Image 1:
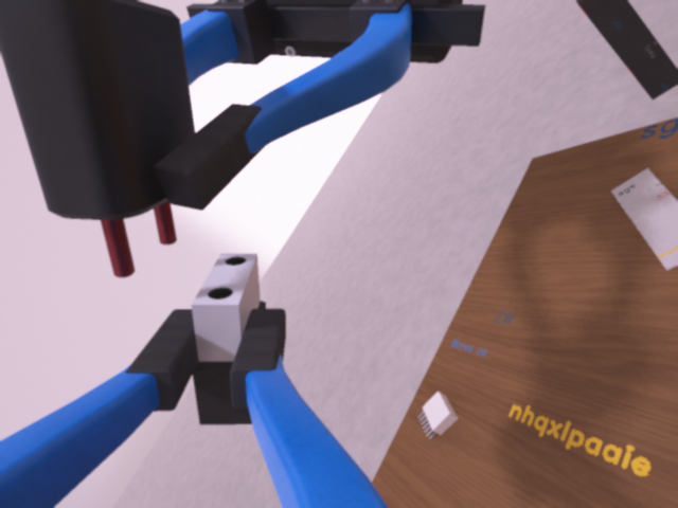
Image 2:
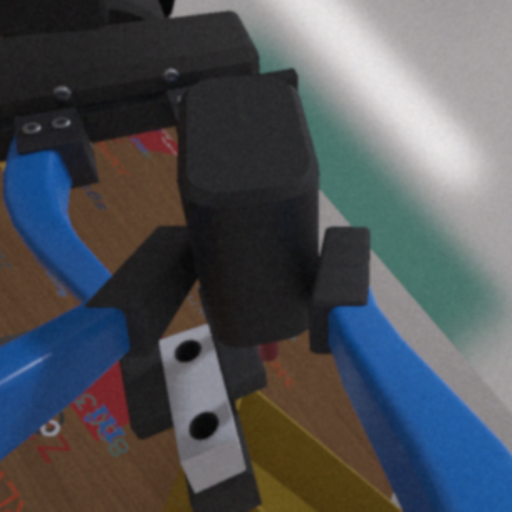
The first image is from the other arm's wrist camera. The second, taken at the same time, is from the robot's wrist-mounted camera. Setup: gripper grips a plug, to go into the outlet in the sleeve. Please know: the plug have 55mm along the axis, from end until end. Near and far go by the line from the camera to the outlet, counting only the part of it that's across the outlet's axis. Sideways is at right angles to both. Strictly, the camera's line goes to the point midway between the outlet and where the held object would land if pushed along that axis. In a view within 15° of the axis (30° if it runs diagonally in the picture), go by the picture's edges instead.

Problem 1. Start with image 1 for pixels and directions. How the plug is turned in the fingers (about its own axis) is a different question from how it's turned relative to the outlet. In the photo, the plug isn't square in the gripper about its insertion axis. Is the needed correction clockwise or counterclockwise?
Clockwise
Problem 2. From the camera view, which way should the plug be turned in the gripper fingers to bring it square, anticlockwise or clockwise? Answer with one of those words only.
clockwise
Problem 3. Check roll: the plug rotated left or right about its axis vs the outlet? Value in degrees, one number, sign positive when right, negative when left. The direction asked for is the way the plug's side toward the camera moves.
-10
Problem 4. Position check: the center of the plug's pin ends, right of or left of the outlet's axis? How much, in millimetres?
18.6 mm left
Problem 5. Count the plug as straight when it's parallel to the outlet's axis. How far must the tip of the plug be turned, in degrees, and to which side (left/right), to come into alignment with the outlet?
2 degrees, left
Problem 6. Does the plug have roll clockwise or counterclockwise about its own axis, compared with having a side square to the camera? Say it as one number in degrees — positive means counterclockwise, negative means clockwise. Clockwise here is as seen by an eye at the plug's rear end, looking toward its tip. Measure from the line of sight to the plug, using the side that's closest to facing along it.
-35
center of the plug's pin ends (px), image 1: (148, 257)
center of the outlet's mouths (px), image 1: (228, 275)
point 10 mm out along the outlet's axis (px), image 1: (225, 241)
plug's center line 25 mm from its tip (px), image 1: (127, 155)
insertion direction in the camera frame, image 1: [-0.03, 0.92, 0.39]
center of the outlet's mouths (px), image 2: (195, 386)
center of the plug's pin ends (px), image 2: (264, 318)
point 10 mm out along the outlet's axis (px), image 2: (187, 362)
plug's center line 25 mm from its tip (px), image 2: (257, 245)
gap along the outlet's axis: 7.9 mm
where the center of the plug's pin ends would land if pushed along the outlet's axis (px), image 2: (267, 336)
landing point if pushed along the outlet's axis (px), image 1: (153, 285)
